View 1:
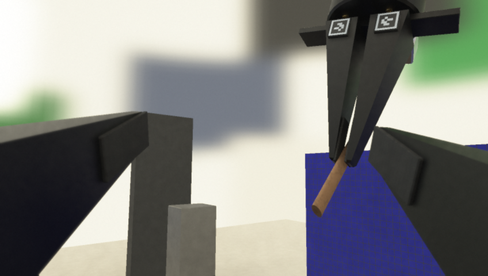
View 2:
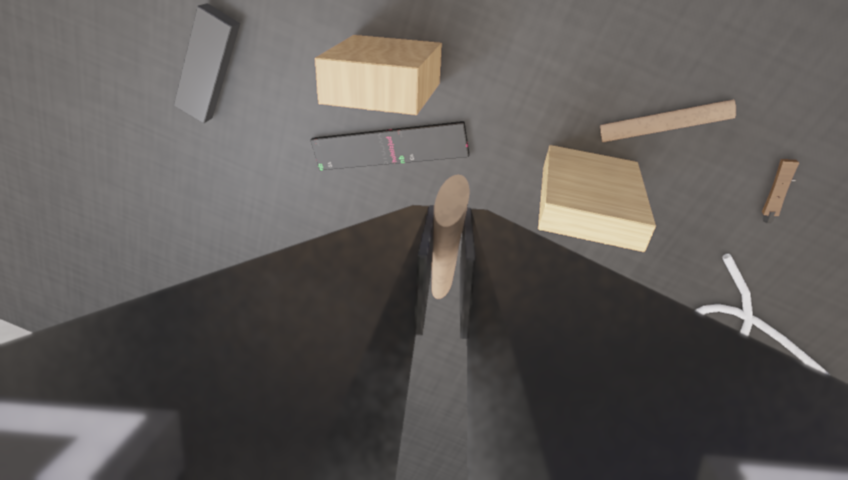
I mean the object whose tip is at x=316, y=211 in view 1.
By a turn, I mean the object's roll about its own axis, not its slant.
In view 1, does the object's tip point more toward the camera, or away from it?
toward

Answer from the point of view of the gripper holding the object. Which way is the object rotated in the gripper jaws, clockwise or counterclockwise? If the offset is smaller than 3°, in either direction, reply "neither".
clockwise
